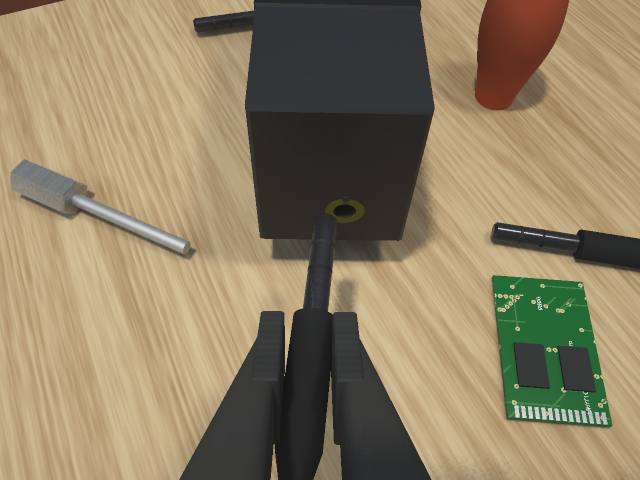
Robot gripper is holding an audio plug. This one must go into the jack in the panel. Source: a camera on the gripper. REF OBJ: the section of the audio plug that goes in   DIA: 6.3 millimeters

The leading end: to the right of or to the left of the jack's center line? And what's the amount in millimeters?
left, 5.3 mm
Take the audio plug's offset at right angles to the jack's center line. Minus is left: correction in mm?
5.3 mm
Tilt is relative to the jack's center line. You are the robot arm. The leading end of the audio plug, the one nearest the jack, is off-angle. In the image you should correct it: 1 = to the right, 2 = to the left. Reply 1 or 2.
2
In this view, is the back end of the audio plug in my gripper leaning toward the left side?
Yes
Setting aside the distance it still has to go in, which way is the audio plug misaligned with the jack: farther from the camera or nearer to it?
Nearer
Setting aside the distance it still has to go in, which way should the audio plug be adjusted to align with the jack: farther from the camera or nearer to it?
Farther
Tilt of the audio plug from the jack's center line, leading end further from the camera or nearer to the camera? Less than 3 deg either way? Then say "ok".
ok
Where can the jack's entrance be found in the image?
(344, 211)
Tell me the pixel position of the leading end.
(326, 217)
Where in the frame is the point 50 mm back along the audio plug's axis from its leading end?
(304, 397)
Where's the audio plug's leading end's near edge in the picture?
(326, 213)
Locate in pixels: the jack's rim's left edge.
(333, 211)
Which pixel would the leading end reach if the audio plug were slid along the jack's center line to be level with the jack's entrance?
(326, 184)
